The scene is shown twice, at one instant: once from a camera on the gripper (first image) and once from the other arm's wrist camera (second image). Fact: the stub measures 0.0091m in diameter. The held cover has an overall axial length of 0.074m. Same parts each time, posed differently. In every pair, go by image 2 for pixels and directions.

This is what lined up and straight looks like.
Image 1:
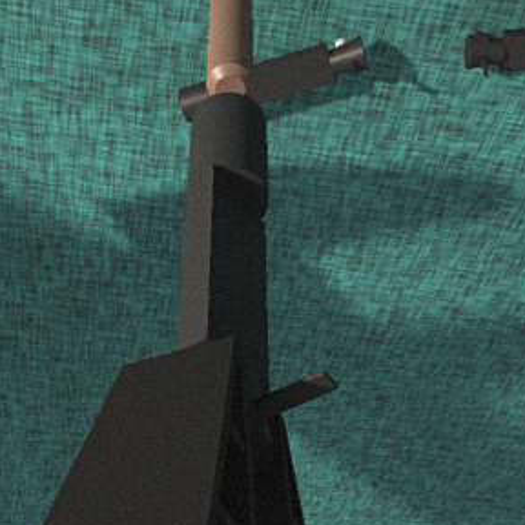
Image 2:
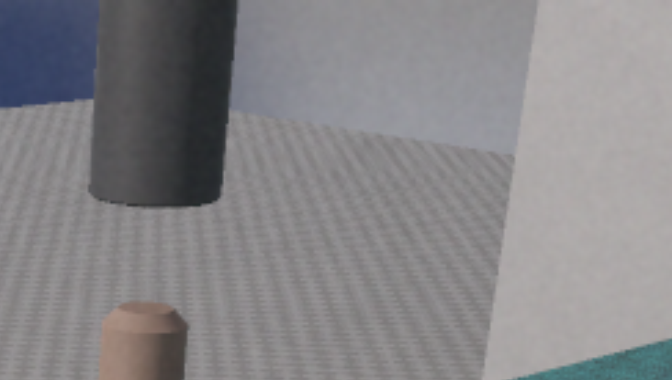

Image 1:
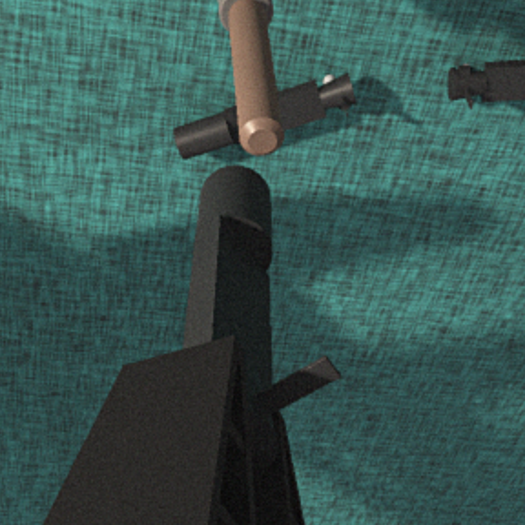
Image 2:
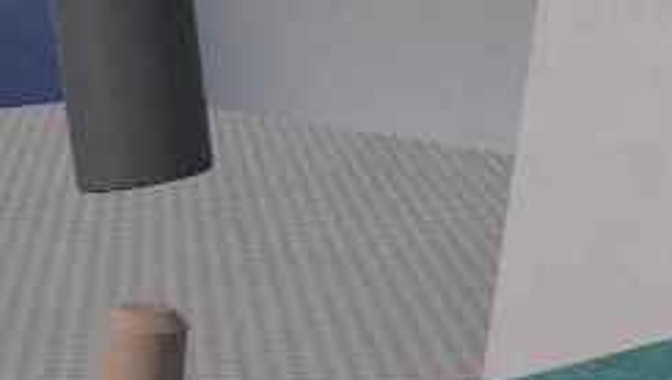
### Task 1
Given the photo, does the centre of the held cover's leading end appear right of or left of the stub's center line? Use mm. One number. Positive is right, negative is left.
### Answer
-1.1
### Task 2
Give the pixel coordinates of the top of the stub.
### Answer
[146, 307]
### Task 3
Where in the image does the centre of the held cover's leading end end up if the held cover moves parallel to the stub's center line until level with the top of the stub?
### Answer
[134, 322]

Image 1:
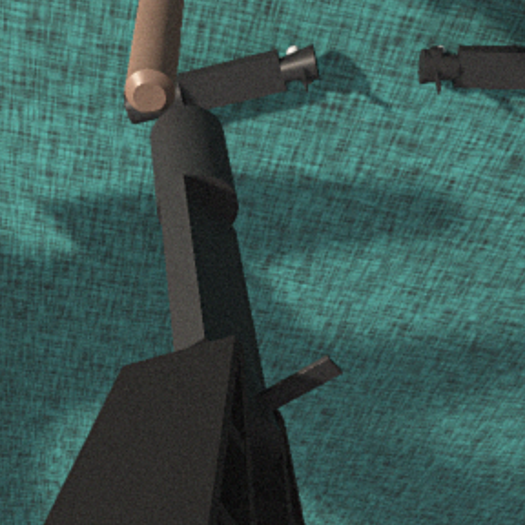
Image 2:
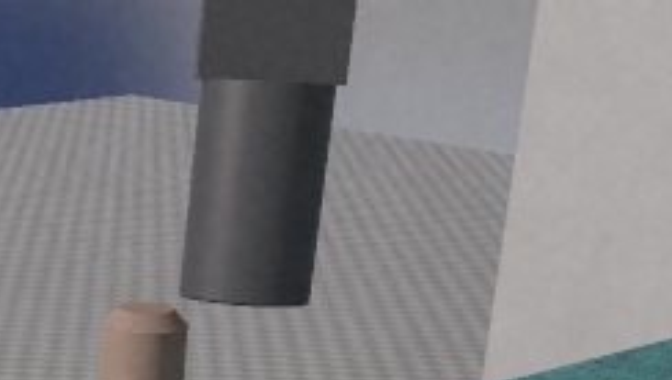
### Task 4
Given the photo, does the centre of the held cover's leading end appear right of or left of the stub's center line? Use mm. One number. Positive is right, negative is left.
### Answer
+10.1
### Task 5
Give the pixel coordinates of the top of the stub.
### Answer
[146, 307]
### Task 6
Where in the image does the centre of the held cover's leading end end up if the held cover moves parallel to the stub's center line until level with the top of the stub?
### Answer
[242, 308]
